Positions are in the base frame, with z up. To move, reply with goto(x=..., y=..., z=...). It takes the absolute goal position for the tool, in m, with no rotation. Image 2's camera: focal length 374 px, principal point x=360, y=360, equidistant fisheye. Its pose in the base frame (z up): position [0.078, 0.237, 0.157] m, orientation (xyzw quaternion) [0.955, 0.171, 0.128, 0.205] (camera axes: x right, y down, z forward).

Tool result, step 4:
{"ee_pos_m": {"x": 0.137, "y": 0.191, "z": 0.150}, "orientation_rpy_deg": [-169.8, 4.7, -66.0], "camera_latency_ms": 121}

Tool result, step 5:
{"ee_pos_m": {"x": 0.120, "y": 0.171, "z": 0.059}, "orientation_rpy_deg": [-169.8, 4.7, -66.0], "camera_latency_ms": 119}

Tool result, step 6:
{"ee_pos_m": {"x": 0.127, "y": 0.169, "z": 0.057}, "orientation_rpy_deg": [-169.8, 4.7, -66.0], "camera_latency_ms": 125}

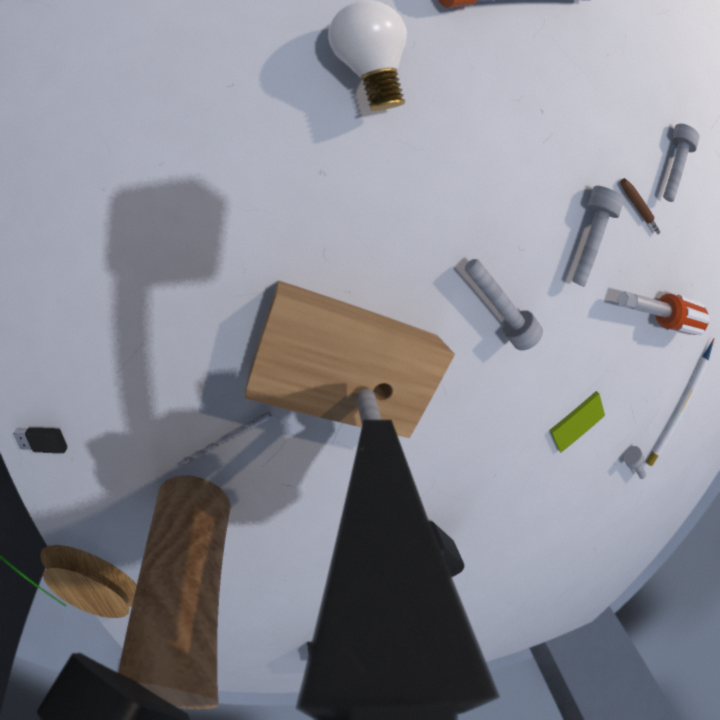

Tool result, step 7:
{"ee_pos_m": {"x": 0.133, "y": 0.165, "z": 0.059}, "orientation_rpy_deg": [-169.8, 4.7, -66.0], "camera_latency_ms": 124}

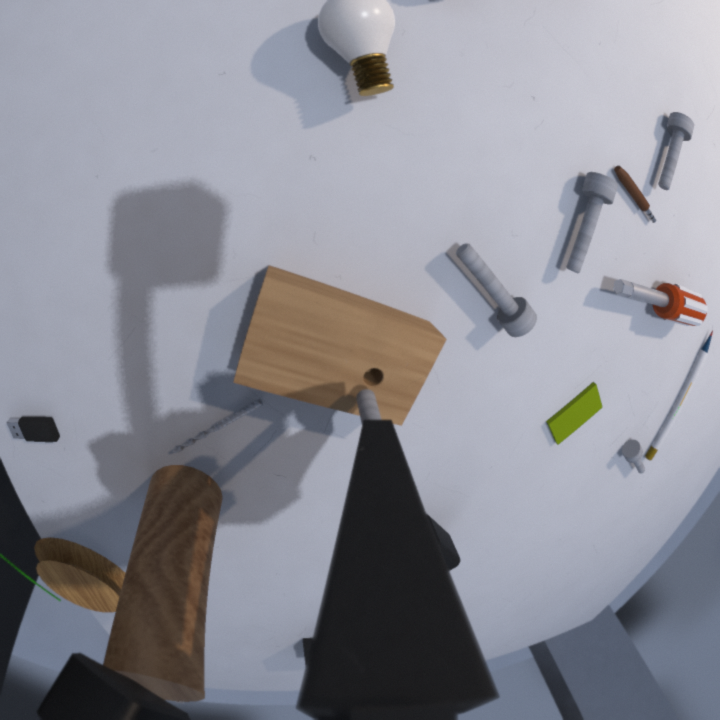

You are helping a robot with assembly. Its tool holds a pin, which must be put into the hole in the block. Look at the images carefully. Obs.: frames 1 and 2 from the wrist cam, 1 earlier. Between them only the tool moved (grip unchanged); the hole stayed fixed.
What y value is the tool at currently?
0.165

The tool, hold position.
goto(x=0.133, y=0.165, z=0.059)
